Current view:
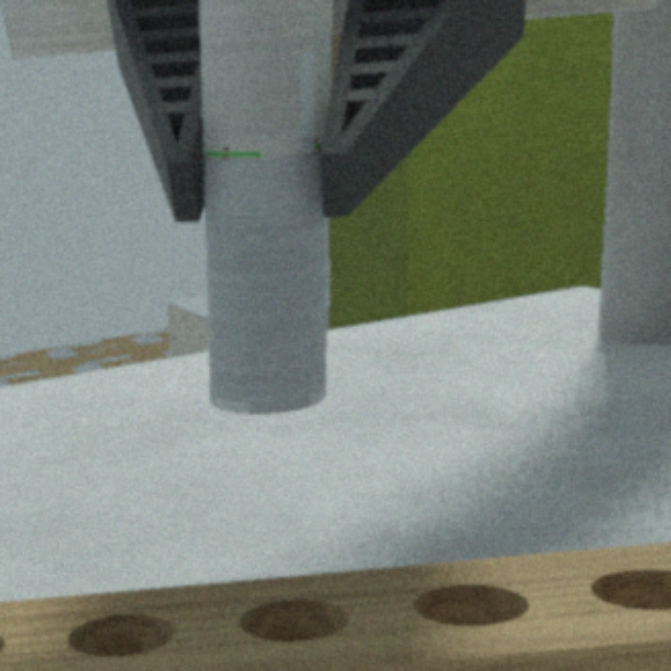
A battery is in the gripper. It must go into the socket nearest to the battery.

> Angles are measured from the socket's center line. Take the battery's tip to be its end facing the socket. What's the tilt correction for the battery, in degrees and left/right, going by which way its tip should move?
1.6° right
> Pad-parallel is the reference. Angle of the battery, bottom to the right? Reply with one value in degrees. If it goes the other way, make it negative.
0.0
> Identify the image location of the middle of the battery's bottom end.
(267, 399)
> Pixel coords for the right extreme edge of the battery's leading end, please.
(325, 396)
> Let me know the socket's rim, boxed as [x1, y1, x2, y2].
[238, 599, 350, 641]
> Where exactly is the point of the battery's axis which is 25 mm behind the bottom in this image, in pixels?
(266, 257)
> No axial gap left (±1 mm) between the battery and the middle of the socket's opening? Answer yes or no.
no
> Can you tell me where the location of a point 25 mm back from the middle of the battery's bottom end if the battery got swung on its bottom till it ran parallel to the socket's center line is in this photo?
(262, 256)
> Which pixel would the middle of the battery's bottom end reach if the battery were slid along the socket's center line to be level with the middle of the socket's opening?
(274, 619)
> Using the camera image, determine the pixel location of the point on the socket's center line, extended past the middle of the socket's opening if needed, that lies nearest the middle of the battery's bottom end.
(288, 398)
